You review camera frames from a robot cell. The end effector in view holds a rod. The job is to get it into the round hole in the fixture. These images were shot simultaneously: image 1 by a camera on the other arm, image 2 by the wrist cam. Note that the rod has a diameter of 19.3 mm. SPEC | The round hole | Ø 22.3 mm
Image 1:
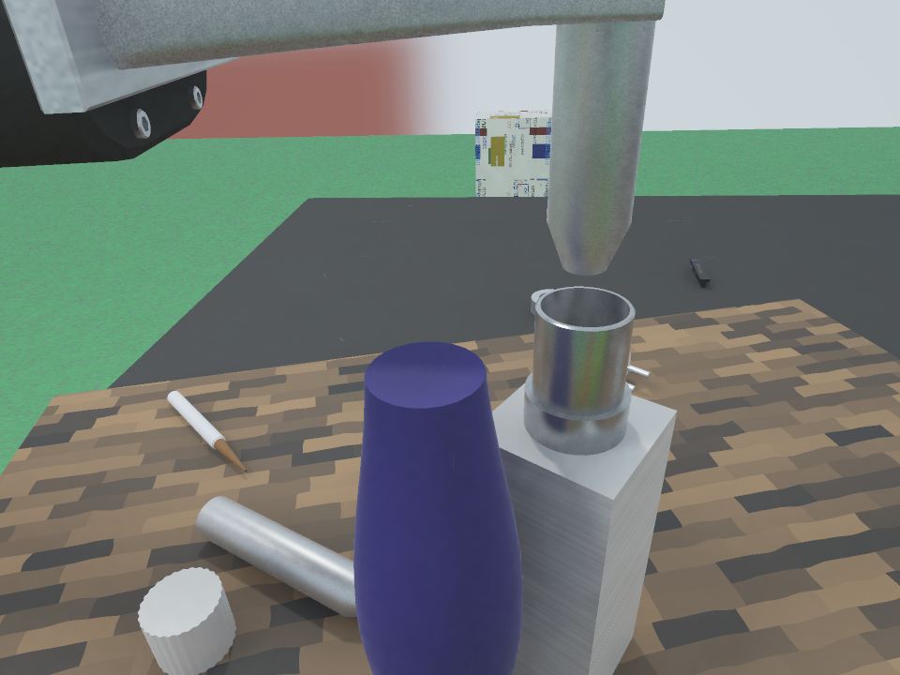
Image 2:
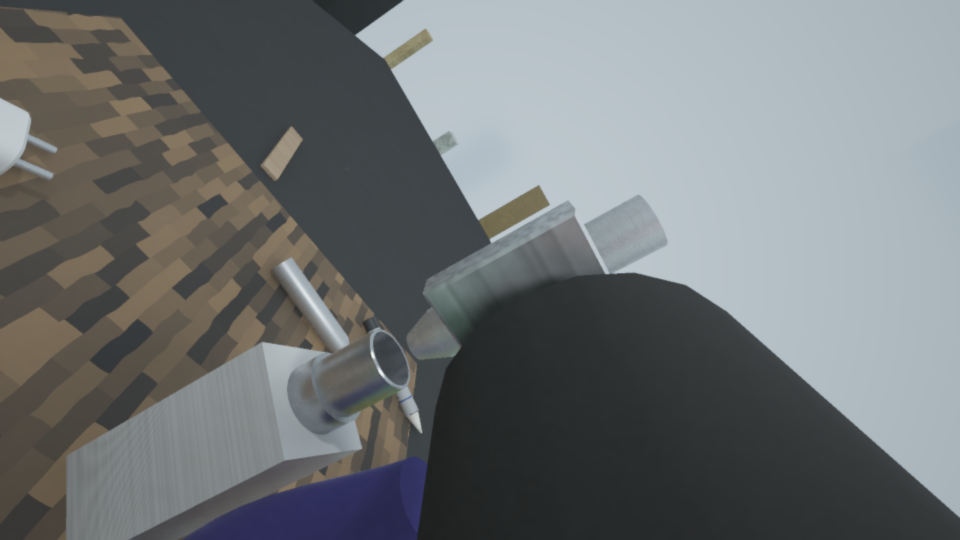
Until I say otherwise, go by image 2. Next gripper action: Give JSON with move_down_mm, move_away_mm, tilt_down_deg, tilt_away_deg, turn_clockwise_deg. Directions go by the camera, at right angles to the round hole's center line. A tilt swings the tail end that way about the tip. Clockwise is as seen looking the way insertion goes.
{"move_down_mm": -0.3, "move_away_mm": 0.9, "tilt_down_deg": 0, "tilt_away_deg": 0, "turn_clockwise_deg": 0}
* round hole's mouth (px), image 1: [584, 306]
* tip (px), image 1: [584, 266]
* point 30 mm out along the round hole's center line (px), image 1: [595, 189]
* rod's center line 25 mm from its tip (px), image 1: [593, 163]
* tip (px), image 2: [414, 346]
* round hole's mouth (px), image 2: [391, 358]
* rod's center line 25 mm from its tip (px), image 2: [472, 315]
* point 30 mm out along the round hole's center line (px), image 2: [458, 322]
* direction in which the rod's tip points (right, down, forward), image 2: [-0.86, 0.48, 0.19]
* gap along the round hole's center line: 11 mm
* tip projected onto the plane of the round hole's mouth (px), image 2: [390, 359]
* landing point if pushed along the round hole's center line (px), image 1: [581, 306]
